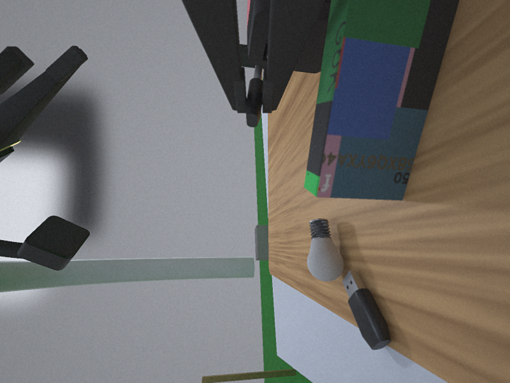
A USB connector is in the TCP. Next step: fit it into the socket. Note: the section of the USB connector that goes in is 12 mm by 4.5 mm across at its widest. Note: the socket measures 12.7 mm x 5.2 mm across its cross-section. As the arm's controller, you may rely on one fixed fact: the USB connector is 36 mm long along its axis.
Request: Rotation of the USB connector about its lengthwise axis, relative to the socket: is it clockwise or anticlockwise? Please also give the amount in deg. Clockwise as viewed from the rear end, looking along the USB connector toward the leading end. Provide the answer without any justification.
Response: 9° anticlockwise
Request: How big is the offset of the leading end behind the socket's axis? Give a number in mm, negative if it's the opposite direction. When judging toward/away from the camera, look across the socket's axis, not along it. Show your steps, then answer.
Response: Leading end at x=258, y=73, socket at x=268, y=52
Gap along the axis ≈ 14.4 mm
Pushed straight in, it lands at x=258, y=54
Its miss has a component of 2.0 px away from the viewer
Scale that way ≈ 1.36 px/mm
Offset = 2.0 / 1.36 = 1.5 mm
So: 1.5
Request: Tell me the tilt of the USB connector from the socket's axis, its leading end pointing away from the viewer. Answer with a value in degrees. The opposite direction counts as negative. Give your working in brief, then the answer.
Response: Leading end at x=258, y=73
30 mm back along its center line: x=253, y=112
If it were straight, that would be at x=259, y=115
The difference has a component of 2.3 px toward the viewer
At about 1.03 px/mm, that's 2.3 / 1.03 = 2.2 mm
Its rear end leans asin(2.2 / 30) = 4° that way, so its leading end points away from the viewer
So: 4
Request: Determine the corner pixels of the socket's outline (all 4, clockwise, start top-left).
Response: x=265, y=42, x=274, y=44, x=269, y=61, x=262, y=60
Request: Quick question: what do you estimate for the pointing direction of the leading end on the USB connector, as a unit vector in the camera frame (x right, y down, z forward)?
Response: [0.12, -0.94, 0.32]
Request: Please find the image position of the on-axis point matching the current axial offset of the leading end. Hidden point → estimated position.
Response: x=268, y=71
